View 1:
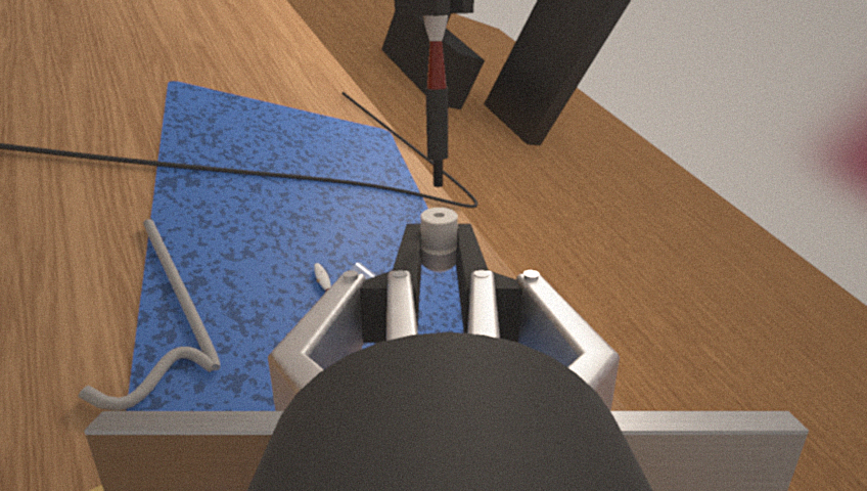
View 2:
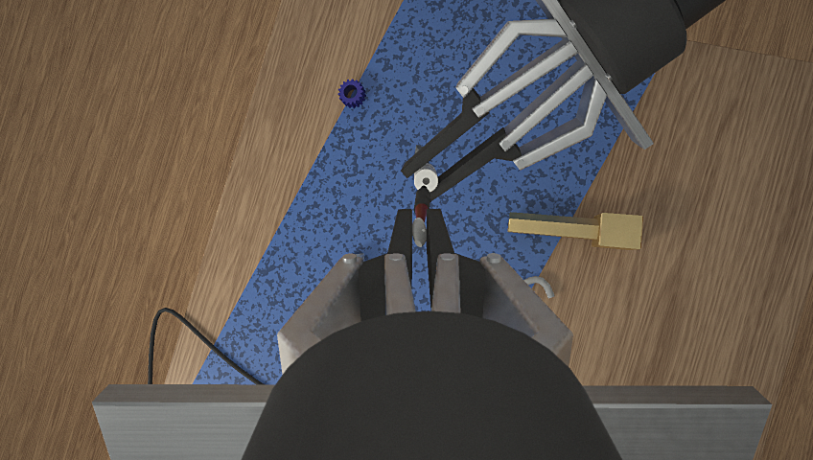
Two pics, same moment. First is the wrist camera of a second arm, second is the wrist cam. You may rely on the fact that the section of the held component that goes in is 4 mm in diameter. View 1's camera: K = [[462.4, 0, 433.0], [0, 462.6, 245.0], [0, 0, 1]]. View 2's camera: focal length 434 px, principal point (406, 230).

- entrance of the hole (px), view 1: (439, 215)
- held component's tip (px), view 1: (438, 185)
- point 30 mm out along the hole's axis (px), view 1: (439, 142)
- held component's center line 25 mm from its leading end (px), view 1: (437, 121)
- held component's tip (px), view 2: (423, 188)
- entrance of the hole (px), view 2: (426, 181)
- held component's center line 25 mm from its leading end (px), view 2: (422, 202)
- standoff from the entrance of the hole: 11 mm
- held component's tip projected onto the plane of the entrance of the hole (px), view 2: (423, 184)
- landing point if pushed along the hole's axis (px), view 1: (438, 212)
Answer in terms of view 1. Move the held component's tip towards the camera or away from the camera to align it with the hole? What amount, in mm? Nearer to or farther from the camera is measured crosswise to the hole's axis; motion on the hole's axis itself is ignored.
3 mm towards
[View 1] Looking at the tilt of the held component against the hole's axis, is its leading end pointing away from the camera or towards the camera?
towards
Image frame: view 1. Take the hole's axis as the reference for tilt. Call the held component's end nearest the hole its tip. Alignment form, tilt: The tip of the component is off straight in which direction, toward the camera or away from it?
The tip is off straight by 5° toward the camera.
